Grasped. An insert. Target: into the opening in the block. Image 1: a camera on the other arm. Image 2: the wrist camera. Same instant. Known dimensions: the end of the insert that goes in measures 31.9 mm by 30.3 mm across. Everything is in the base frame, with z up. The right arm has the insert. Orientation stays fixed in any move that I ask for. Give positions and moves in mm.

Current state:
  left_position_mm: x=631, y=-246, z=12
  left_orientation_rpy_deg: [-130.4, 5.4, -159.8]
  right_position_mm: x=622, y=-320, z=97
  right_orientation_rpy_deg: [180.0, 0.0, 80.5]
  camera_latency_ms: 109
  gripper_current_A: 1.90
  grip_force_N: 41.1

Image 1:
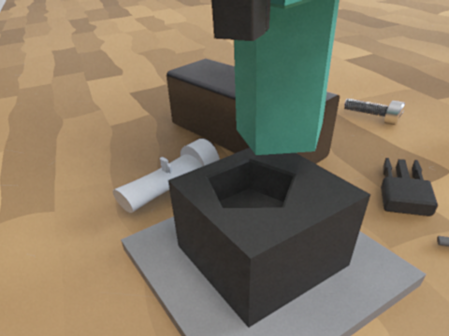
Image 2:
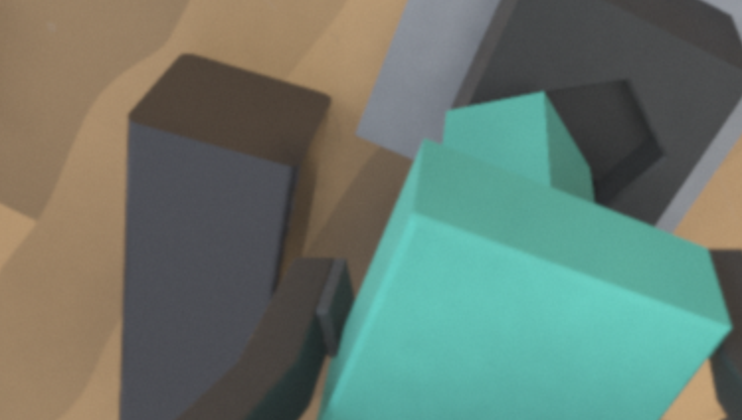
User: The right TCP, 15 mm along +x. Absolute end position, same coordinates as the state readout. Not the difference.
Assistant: x=637, y=-320, z=97
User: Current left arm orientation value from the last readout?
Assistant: [-130.4, 5.4, -159.8]
